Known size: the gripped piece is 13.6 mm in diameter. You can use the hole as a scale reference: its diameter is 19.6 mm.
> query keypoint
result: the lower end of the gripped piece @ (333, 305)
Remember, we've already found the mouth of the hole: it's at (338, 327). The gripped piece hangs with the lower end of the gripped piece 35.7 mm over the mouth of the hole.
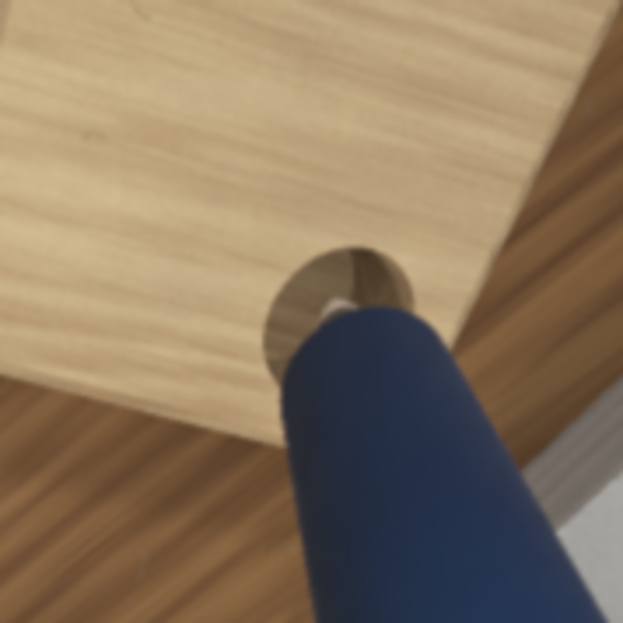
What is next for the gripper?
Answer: Swing the gripped piece's back end 13 degrees right, pivoting on its leading end. Shift the gripped piece 14.1 mm right and 10.0 mm down in the image. Then push it straight in.
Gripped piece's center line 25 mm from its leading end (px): (358, 375)
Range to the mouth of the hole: 18.8 cm
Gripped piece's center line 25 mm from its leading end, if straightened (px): (425, 367)
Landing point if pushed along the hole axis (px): (243, 244)
